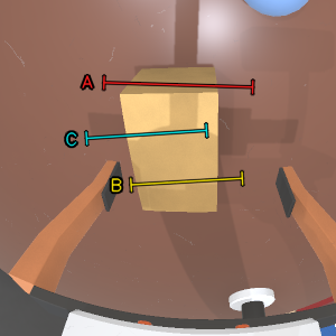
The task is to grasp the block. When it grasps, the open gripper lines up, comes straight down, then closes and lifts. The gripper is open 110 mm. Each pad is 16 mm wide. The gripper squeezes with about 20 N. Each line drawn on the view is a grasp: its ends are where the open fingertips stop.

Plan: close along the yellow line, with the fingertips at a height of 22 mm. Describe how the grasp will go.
It's held firmly, and lifts cleanly.
